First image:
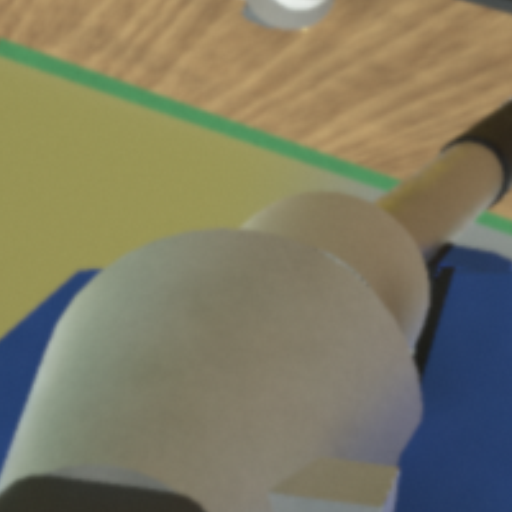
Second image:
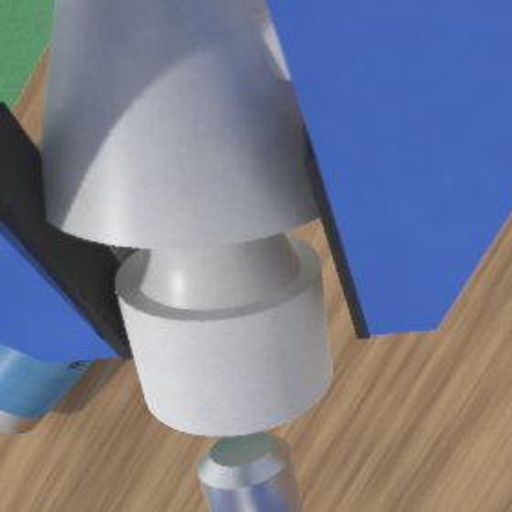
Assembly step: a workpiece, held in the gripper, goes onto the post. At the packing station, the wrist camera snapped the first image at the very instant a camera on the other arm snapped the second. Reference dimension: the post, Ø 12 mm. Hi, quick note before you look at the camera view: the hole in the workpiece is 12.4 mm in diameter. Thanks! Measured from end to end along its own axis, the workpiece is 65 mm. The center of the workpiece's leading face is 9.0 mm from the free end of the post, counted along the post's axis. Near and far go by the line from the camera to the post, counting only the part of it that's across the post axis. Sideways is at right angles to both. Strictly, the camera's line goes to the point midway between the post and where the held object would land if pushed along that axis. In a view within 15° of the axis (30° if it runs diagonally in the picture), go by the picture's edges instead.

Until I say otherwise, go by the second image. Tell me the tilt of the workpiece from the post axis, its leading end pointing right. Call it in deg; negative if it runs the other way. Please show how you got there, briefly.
Leading end at [242, 380]
30 mm back along its center line: [201, 163]
If it were straight, that would be at [186, 157]
The difference has a component of 12.9 px right
At about 9.71 px/mm, that's 12.9 / 9.71 = 1.3 mm
Its tail end leans asin(1.3 / 30) = 2° that way, so its leading end points left
So: -2
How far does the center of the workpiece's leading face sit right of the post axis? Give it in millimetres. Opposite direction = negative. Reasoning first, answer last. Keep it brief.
Leading end at [242, 380], post at [241, 447]
Gap along the axis ≈ 9.0 mm
Pushed straight on, it lands at [255, 435]
Its miss has a component of 17.0 px right
Scale that way ≈ 8.02 px/mm
Offset = 17.0 / 8.02 = 2.1 mm
So: 2.1
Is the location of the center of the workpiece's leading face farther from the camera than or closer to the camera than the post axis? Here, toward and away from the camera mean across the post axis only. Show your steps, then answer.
The second image: leading end at [242, 380], post at [241, 447]
The first image: leading end at [326, 290], post at [341, 286]
Let g be the gap along the axis, d the offset away from the second image's camera, and s the offset to the right in the second image
s ≈ 2.1 mm
In the second image it looks 8.4 mm out along the axis: 0.82 g + 0.57 d - 0.01 s = 8.4
In the first image it looks -0.8 mm across the axis (down is positive): -0.91 d + 0.42 s = -0.8
Solving: g = 9.0 mm, d = 1.8 mm
So: Farther
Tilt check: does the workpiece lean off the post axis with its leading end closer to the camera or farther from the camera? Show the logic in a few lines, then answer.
If it were straight, the workpiece would be seen about 59° from end-on
It's seen about 54° from end-on
Its tail end leans 59 - 54 = 5° closer to the camera, so its leading end points farther from the camera
So: Farther
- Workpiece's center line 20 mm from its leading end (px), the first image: [264, 368]
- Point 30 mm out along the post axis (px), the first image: [229, 383]
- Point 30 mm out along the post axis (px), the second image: [187, 241]
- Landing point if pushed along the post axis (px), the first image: [353, 267]
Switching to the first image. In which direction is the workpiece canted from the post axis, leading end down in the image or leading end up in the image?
Up
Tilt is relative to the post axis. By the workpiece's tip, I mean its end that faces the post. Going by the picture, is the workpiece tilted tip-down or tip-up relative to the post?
tip-up
